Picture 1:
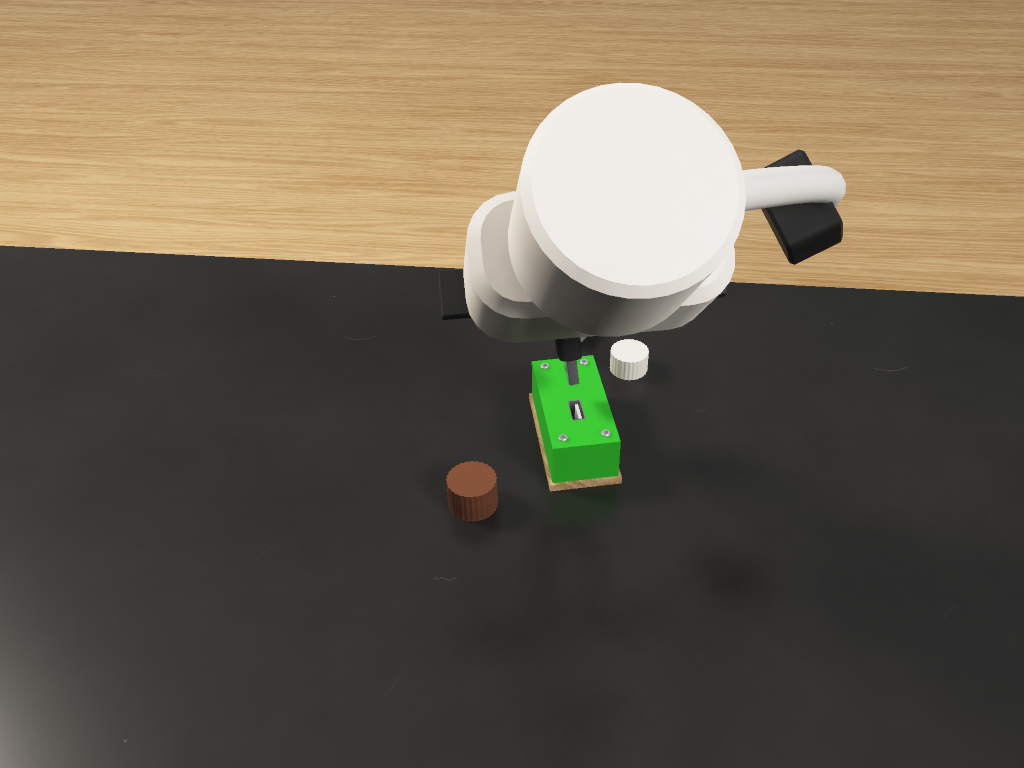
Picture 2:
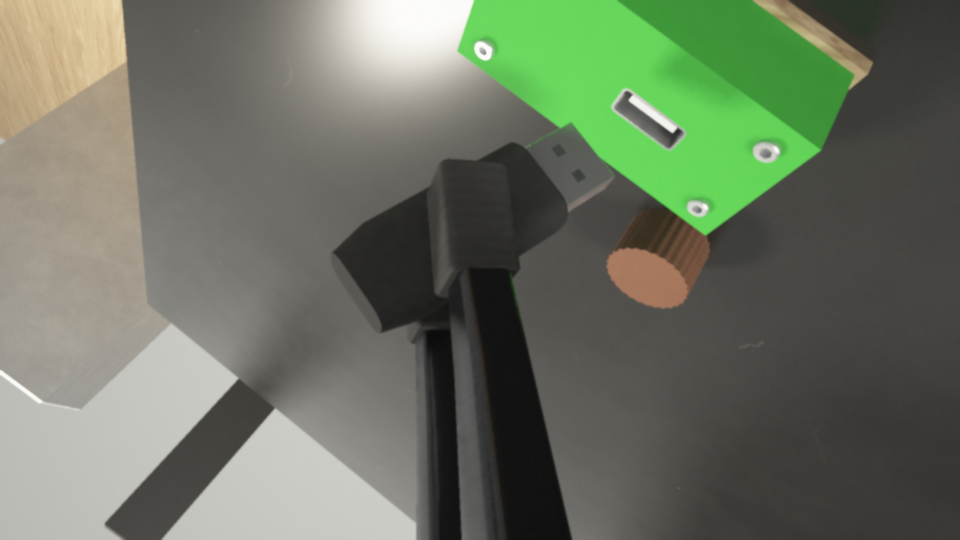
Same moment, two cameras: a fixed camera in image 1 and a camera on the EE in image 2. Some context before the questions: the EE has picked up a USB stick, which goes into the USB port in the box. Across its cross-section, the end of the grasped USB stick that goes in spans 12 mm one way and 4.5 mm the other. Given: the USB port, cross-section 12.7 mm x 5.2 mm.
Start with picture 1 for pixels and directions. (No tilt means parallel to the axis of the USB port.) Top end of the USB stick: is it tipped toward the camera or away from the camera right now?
away
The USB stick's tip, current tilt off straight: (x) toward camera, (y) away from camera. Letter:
x
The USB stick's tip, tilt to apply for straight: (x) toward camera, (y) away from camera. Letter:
y
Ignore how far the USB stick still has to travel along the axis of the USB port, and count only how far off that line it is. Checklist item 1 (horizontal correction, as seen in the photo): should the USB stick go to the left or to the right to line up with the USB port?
Right
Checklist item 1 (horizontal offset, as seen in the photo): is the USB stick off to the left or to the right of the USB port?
Left
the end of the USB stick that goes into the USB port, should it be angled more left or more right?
left
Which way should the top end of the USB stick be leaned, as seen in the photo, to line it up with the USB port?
Right
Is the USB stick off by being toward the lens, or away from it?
Away from the lens, 4.4 mm.
